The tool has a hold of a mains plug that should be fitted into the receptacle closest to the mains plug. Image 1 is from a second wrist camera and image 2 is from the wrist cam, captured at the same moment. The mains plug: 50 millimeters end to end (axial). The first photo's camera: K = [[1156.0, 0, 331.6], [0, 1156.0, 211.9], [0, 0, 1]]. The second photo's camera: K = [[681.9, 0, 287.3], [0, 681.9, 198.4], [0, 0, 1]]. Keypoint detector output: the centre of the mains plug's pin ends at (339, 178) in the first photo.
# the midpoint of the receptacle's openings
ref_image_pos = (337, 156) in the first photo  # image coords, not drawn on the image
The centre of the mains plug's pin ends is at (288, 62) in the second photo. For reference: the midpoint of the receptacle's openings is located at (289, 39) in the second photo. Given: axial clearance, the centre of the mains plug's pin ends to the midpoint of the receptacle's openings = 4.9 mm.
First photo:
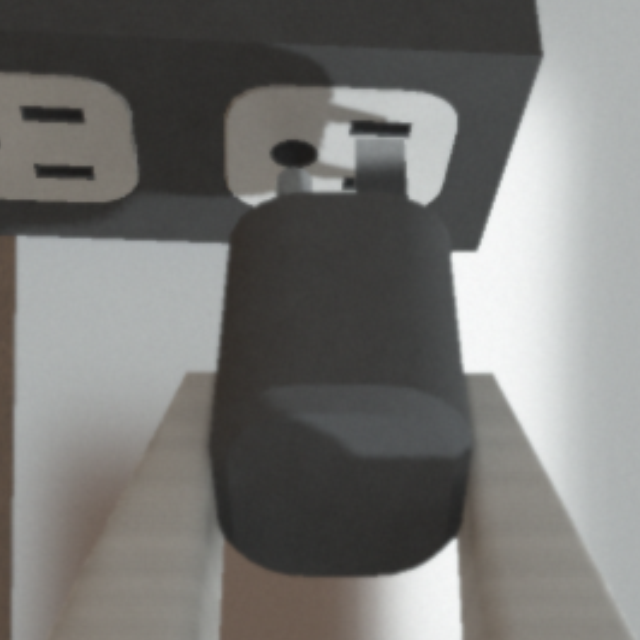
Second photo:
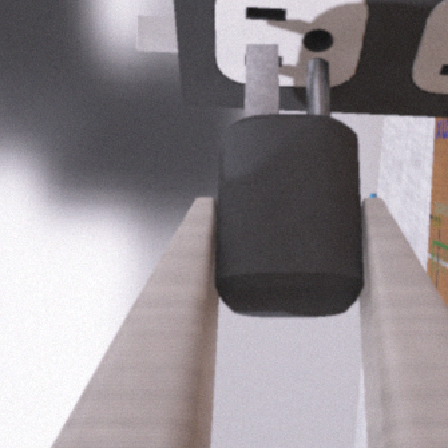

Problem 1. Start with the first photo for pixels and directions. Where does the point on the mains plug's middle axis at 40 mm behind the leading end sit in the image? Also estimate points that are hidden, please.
(339, 424)

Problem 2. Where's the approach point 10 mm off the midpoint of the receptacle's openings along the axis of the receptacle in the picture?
(337, 218)

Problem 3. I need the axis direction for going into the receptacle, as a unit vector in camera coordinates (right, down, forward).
[0.00, -0.83, 0.55]

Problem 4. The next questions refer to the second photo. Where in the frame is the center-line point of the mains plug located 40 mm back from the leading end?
(289, 251)

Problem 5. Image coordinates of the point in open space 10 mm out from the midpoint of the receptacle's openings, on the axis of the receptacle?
(289, 74)

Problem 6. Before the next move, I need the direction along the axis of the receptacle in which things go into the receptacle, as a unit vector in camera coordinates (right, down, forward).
[0.00, -0.83, 0.56]

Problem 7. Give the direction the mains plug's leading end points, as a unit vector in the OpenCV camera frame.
[0.00, -0.94, 0.34]

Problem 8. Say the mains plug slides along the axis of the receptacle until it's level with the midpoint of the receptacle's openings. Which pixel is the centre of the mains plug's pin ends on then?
(288, 45)

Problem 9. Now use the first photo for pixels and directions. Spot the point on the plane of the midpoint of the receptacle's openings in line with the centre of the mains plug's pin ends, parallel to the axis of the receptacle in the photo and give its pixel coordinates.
(338, 149)

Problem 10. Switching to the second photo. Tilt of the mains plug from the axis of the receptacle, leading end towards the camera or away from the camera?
towards

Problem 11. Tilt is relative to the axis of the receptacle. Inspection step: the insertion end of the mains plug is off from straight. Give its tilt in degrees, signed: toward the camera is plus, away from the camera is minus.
14.3°

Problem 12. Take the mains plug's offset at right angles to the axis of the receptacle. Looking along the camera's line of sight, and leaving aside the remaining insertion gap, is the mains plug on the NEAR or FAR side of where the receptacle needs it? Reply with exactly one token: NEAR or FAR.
FAR

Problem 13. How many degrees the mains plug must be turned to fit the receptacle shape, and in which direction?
4.0° clockwise

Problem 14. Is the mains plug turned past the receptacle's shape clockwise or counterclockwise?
counterclockwise

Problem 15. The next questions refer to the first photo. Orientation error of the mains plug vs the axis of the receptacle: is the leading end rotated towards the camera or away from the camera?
away

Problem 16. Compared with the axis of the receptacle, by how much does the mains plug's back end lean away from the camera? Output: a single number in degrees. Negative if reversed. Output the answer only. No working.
-14.3
